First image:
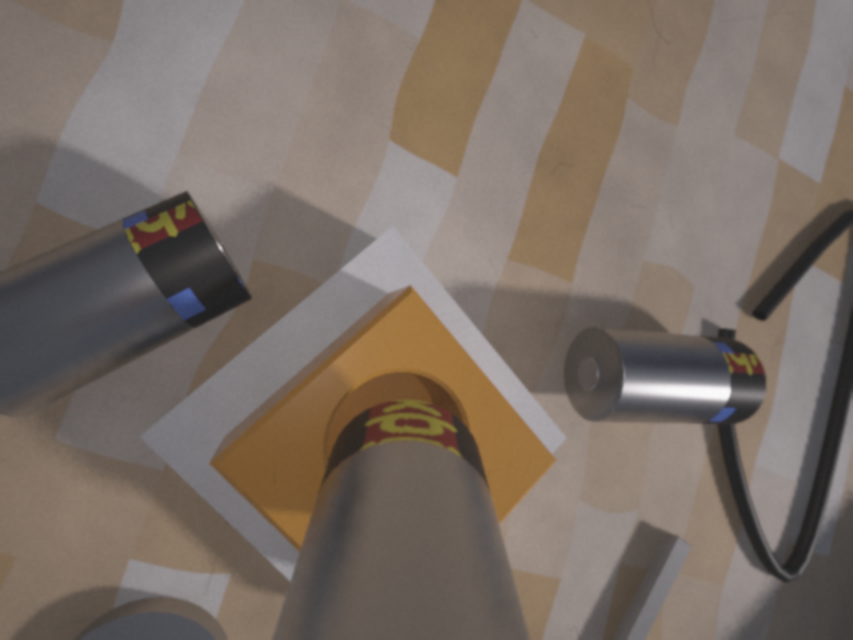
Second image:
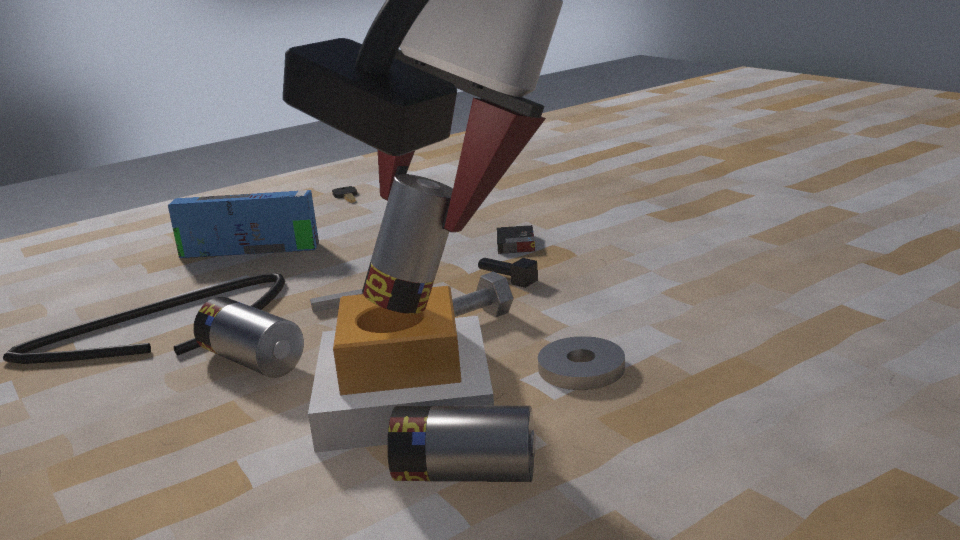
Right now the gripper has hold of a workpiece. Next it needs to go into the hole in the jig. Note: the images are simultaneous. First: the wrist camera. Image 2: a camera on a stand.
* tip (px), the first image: (405, 468)
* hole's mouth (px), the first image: (400, 443)
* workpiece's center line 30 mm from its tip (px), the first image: (403, 580)
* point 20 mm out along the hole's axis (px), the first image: (424, 468)
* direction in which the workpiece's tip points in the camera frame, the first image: [-0.03, -0.26, 0.97]
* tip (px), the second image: (393, 299)
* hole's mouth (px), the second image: (390, 317)
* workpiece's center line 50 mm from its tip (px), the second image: (421, 206)
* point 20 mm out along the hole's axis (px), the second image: (385, 280)
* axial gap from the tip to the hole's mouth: 8 mm
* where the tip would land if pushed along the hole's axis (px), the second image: (395, 314)
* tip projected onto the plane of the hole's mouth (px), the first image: (397, 458)
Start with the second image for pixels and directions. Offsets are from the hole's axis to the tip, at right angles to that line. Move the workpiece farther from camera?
No
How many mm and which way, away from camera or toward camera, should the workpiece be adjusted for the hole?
2 mm toward the camera.
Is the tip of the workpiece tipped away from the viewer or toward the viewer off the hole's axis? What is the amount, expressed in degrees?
toward, 1°
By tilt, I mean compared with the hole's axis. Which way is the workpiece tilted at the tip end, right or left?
Left
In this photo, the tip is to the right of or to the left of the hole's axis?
right
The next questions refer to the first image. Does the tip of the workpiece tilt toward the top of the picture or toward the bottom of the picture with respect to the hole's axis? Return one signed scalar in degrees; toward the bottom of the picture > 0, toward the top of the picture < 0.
-16
